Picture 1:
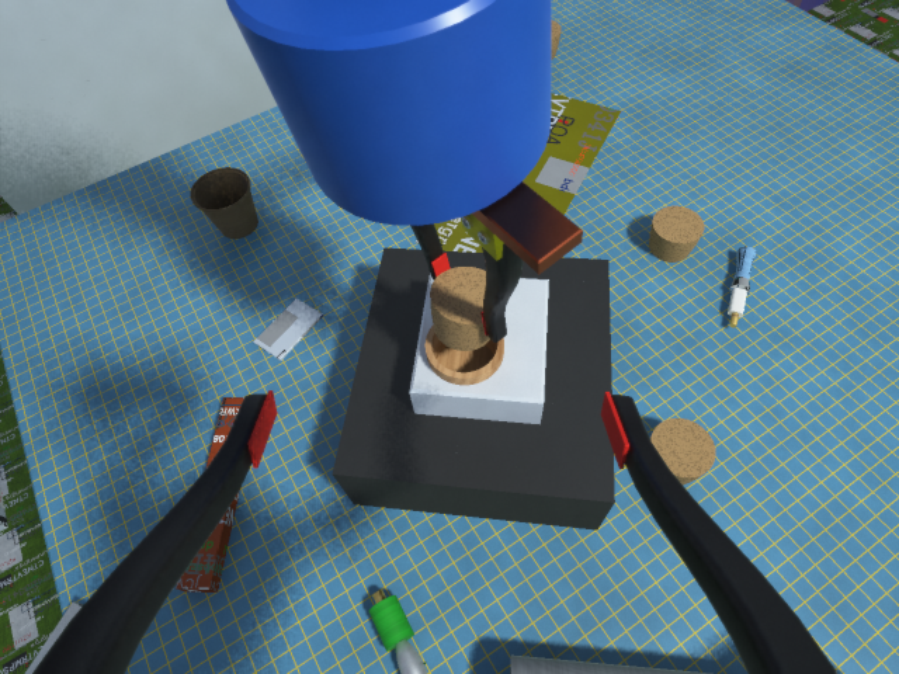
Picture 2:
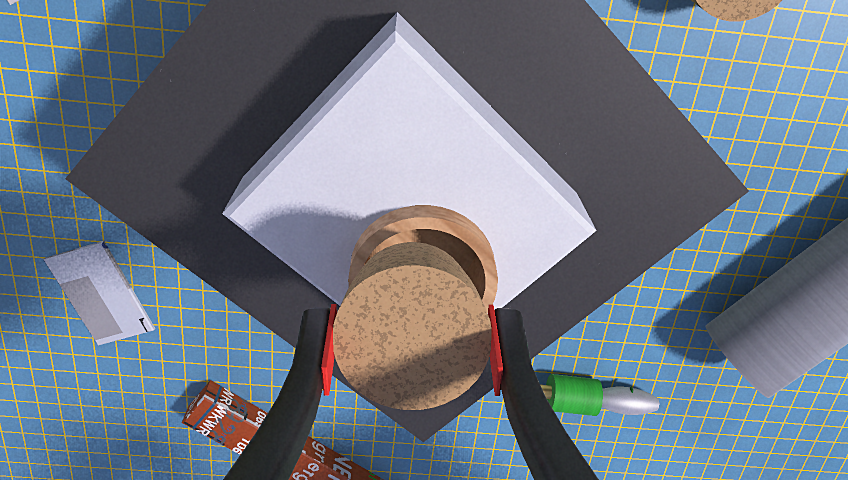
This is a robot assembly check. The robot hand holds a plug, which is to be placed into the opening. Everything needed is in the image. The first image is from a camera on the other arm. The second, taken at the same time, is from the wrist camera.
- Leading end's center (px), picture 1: [463, 326]

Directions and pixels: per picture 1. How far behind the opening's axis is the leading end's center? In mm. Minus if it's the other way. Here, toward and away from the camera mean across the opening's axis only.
3.6

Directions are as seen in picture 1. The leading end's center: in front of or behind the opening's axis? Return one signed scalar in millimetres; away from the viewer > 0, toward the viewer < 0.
3.6
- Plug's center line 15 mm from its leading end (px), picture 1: [466, 306]

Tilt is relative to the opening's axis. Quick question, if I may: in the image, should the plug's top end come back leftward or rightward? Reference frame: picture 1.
It should come back 8° leftward.

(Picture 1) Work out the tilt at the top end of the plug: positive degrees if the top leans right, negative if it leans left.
+8°
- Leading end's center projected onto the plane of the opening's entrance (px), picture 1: [464, 336]
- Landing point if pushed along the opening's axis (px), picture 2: [411, 277]

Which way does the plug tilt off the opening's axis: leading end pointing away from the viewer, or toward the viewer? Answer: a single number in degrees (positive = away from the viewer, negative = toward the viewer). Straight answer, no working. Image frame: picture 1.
-5

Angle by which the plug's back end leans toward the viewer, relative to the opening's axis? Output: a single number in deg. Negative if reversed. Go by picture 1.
-5
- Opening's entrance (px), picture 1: [464, 343]
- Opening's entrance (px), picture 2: [423, 284]
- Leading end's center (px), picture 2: [411, 296]
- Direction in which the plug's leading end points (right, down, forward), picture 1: [-0.07, 0.60, 0.80]

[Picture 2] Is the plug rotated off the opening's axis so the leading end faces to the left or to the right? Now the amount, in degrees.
0 degrees

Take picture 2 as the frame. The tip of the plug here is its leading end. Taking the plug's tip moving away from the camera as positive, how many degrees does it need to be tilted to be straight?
-9°

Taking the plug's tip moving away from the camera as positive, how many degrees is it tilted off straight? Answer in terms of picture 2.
9°
